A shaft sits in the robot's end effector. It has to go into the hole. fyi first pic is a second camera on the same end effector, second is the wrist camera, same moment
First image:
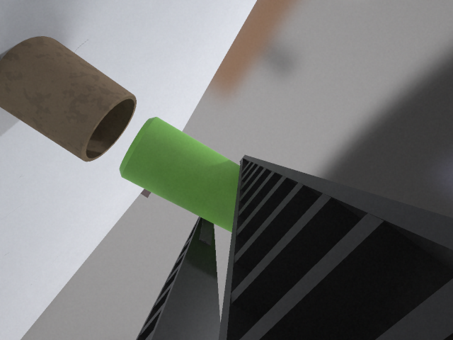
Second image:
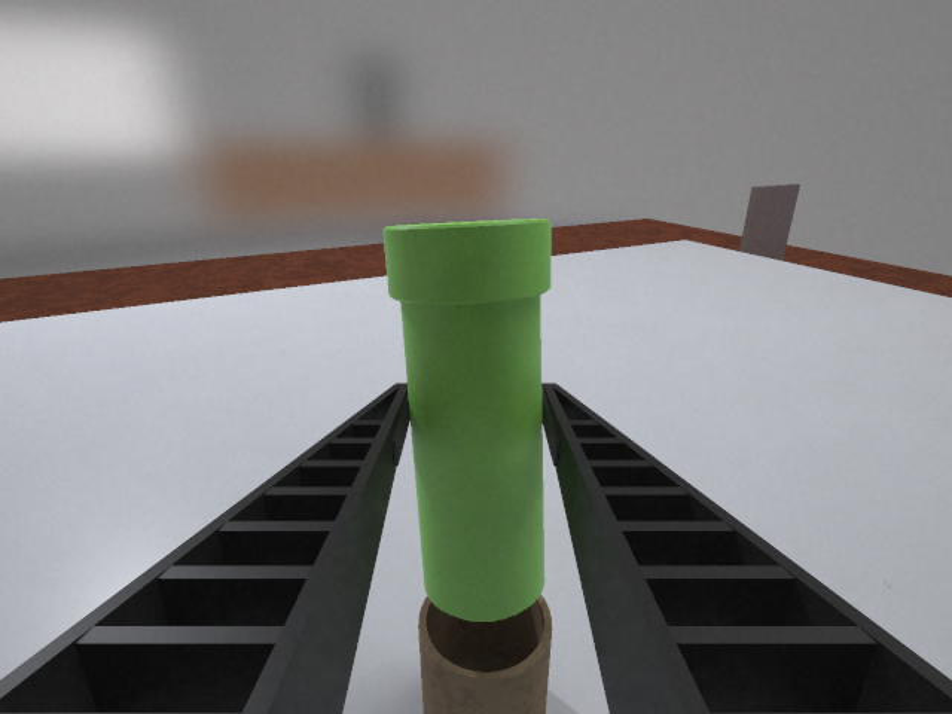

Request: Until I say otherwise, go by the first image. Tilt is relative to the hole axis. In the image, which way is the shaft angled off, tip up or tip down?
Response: Tip down

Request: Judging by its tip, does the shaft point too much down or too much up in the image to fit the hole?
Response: down

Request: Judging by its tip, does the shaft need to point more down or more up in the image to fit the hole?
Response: up

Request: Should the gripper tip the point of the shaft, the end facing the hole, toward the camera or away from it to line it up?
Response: Away from it
